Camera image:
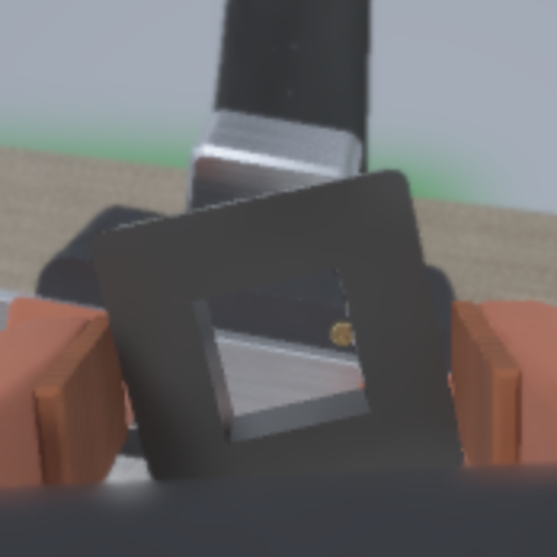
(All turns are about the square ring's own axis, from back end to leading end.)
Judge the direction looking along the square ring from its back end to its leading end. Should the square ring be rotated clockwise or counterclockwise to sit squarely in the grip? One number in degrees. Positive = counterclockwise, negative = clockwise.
-10
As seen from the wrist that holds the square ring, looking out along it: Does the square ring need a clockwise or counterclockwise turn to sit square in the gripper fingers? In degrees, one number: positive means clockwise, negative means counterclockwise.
10
